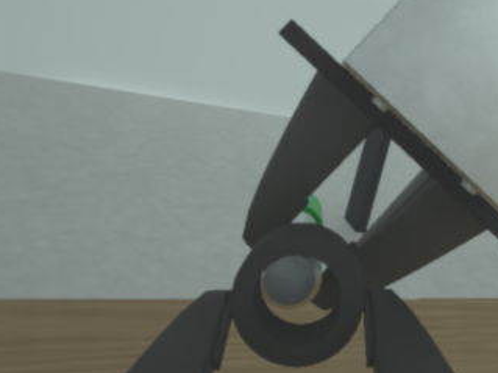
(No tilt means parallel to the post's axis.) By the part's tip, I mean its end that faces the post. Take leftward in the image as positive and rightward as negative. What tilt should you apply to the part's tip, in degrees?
4°
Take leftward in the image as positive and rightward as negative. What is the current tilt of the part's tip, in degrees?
-4°
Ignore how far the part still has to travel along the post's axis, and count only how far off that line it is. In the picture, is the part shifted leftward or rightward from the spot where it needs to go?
It's shifted rightward.
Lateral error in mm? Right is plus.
4 mm
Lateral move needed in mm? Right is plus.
-4 mm
